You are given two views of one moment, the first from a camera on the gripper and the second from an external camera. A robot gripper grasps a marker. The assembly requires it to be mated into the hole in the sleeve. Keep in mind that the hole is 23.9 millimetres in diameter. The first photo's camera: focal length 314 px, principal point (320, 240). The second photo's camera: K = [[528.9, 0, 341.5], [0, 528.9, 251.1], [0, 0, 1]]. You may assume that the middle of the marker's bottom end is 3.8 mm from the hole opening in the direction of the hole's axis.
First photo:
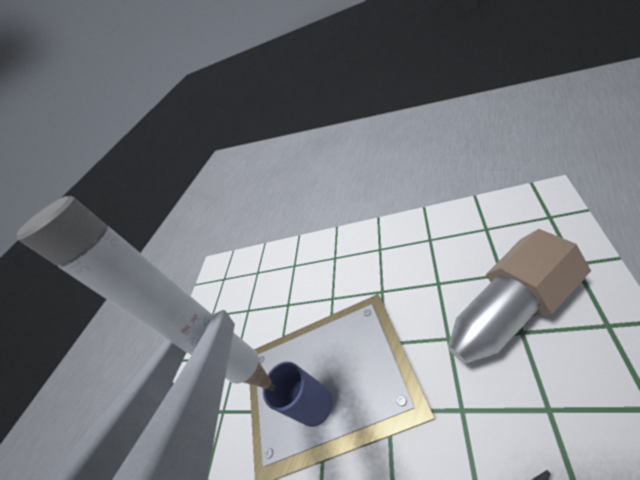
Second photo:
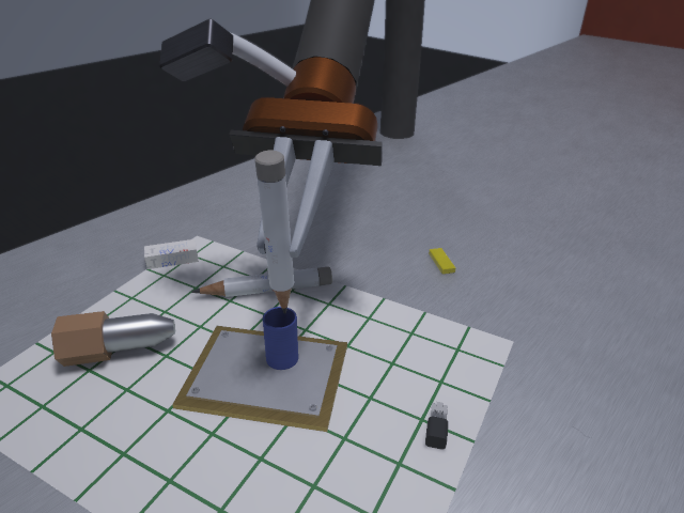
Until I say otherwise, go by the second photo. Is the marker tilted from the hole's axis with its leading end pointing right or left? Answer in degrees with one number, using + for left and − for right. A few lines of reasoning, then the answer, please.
Leading end at (284, 312)
50 mm back along its center line: (280, 263)
If it were straight, that would be at (281, 259)
The difference has a component of 2.1 px left
At about 1.39 px/mm, that's 2.1 / 1.39 = 1.5 mm
Its back end leans asin(1.5 / 50) = 2° that way, so its leading end points right
Final answer: -2

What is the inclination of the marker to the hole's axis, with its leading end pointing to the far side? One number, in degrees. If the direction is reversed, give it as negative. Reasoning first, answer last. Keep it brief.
If it were straight, the marker would be seen about 50° from end-on
It's seen about 45° from end-on
Its back end leans 50 - 45 = 5° to the near side, so its leading end points to the far side
Final answer: 5

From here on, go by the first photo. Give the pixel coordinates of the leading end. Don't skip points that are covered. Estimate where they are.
(273, 388)

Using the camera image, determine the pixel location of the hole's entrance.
(282, 385)

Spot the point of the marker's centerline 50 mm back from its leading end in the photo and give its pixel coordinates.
(219, 347)

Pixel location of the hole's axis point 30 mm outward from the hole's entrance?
(254, 367)

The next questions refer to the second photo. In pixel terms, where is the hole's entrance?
(279, 317)

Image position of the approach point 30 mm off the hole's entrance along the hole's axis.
(277, 286)

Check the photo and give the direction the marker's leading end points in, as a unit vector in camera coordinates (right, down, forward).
[0.00, 0.78, 0.62]

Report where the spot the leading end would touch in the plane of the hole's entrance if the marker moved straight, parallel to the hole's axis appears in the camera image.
(285, 316)

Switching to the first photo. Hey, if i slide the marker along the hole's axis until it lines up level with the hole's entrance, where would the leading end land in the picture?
(277, 390)

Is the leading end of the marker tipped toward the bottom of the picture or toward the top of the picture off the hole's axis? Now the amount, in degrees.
down, 4°

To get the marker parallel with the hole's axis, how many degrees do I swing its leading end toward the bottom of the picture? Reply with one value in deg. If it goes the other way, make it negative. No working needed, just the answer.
-4

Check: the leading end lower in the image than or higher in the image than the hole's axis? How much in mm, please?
lower, 4.0 mm

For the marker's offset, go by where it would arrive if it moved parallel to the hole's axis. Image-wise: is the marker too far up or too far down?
Too far down
